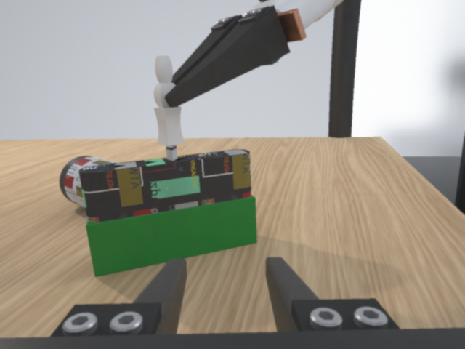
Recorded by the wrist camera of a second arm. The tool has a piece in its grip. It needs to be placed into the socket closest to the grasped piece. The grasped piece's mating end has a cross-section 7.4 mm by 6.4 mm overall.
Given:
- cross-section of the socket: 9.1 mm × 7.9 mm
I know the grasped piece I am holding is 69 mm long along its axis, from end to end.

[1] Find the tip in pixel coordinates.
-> (172, 159)

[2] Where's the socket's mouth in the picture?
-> (179, 158)

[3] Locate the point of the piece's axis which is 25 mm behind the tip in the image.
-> (169, 124)

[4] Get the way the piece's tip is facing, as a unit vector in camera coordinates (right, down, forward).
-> [0.05, 0.96, 0.27]

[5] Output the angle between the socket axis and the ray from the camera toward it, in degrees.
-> 78

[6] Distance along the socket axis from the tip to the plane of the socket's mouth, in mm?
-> 0 mm

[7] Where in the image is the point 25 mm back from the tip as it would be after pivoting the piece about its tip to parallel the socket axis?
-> (169, 124)

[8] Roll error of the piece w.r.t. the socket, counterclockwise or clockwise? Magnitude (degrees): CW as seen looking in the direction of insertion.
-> Unclear from this view: probably between 8° counterclockwise and 53° counterclockwise. A closer look or another angle would help.

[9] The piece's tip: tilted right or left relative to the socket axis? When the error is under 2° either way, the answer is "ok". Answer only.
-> ok

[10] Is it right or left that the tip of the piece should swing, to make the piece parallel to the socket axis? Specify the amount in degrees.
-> 0°

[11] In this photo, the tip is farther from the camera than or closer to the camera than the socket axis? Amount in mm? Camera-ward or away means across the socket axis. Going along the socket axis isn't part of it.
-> Can't tell exactly from this view: probably between 13 mm closer and 2 mm farther. A closer look or another angle would help.

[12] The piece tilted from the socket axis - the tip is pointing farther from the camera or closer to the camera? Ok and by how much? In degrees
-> 0°

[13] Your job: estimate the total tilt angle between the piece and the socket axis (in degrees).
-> 0
